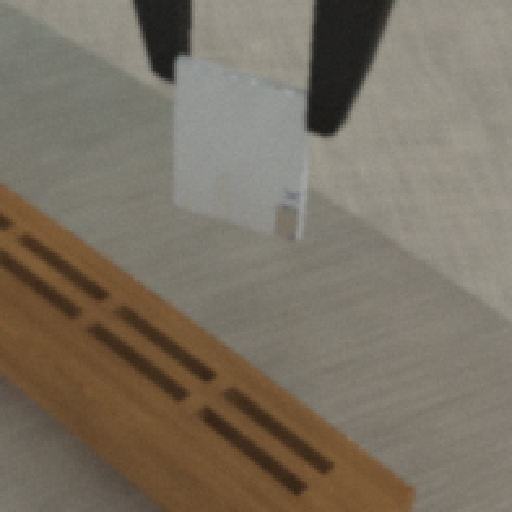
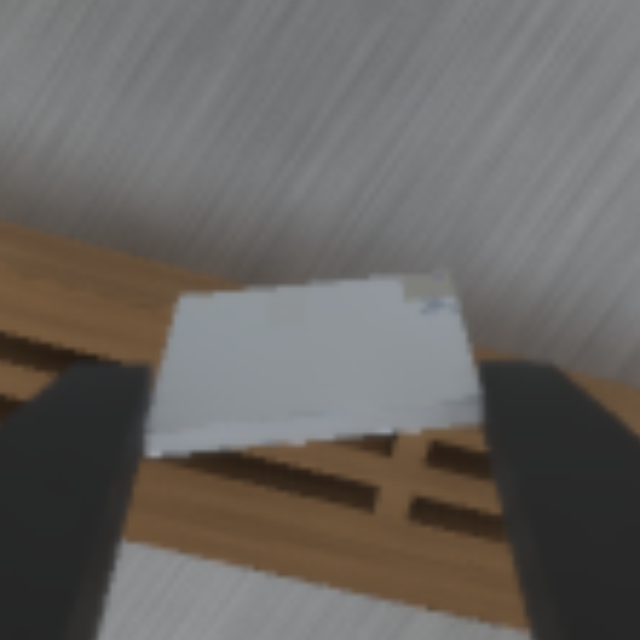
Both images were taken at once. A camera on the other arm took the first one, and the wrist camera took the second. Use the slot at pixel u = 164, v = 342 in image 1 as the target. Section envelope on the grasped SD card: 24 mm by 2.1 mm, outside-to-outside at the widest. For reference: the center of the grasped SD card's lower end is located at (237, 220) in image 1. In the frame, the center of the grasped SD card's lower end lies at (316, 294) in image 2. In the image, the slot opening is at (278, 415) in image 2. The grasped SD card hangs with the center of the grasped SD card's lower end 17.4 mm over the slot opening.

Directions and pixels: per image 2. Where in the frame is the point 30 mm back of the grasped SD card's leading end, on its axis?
(316, 417)
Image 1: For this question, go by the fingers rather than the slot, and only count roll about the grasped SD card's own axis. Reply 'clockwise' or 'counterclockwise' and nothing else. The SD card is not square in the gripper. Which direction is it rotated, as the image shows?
counterclockwise
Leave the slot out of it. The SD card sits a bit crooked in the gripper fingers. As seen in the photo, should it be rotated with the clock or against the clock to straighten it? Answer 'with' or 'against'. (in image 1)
with
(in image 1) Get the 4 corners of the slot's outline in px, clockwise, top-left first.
(111, 312), (124, 303), (218, 375), (205, 383)
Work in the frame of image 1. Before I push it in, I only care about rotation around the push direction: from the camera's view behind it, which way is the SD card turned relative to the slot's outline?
Counterclockwise
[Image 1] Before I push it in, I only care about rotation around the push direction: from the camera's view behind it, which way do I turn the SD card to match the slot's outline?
Clockwise
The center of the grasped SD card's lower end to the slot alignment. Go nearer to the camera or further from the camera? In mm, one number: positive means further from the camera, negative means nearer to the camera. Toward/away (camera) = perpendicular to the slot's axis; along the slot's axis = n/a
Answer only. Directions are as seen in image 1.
-14.4
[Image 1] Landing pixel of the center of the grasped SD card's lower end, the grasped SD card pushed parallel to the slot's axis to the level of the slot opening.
(233, 290)
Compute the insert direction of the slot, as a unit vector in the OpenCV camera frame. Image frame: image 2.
[-0.10, -0.33, 0.94]
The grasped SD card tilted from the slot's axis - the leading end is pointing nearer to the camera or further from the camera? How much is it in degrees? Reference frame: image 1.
0°
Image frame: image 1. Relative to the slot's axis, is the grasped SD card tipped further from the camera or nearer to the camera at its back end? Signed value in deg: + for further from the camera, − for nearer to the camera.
0
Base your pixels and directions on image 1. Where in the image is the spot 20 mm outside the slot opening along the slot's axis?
(164, 261)
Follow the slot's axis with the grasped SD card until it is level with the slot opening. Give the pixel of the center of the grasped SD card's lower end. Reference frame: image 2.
(316, 242)
